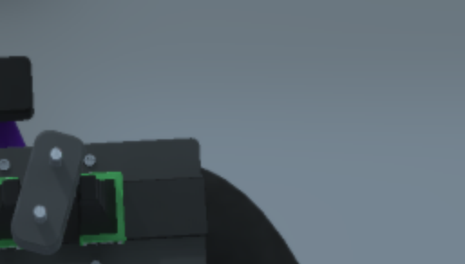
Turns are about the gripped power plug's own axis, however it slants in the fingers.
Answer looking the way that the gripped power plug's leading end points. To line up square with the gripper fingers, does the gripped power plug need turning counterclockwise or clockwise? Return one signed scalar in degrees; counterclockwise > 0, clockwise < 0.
-19
